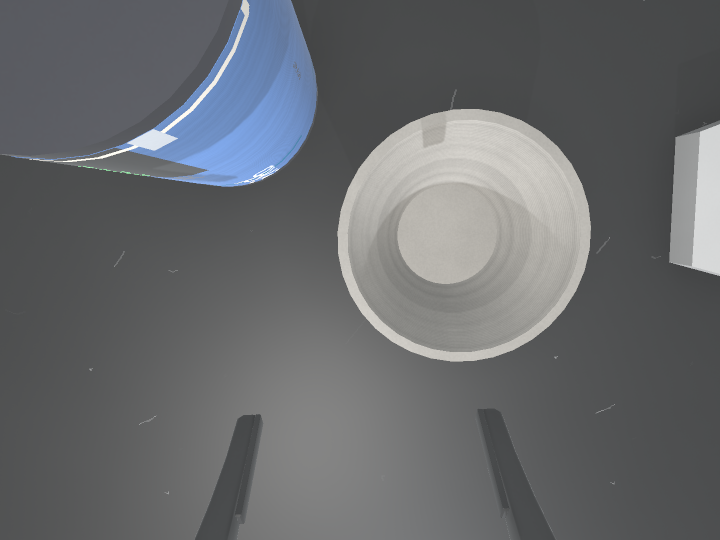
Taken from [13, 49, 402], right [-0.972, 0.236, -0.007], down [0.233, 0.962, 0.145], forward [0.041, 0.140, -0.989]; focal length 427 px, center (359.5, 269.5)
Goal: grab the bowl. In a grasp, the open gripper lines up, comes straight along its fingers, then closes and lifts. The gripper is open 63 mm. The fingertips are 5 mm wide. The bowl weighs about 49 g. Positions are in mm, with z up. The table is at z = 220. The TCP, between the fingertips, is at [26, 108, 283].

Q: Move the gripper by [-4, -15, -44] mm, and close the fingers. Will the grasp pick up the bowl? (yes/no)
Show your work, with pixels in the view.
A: Open fingertips: [288, 325] and [449, 320]
Their height above the table: 19 mm
Way in: a finger hits the bowl at [457, 357].
Answer: no
